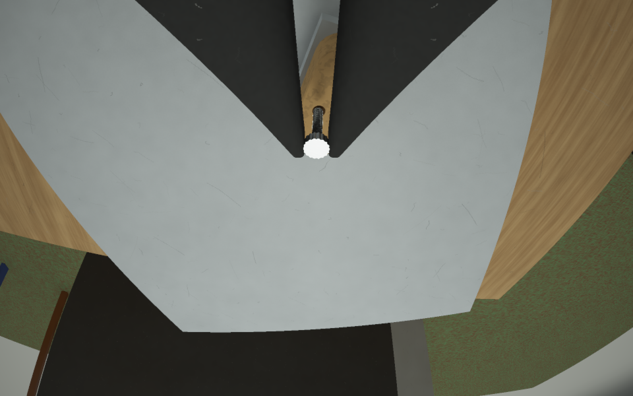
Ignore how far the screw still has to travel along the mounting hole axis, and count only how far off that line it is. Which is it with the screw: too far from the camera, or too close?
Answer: Too close to the camera, 3.2 mm.
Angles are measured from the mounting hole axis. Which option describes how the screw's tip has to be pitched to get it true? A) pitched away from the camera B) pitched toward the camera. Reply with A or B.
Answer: A
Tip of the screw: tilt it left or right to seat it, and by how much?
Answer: Left by 1.7°
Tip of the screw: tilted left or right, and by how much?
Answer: Right by 1.7°
